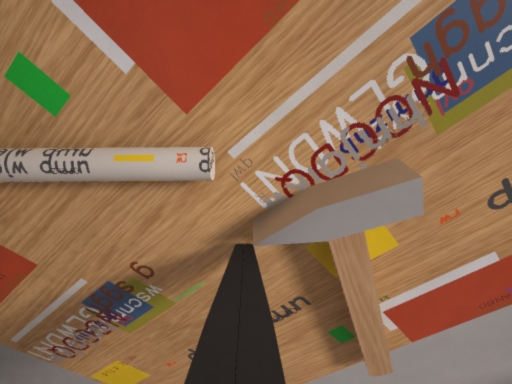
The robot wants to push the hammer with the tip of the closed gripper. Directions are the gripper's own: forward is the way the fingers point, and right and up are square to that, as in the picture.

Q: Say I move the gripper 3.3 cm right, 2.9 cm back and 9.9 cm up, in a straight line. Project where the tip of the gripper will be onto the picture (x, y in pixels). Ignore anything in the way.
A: (341, 74)

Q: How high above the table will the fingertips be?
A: 3.4 cm

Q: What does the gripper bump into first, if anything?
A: The hammer

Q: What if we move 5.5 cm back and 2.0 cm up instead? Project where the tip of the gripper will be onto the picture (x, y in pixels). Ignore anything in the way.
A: (238, 311)

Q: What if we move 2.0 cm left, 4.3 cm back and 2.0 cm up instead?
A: (191, 285)

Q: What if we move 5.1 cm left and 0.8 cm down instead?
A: (163, 258)

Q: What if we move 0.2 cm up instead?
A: (244, 245)
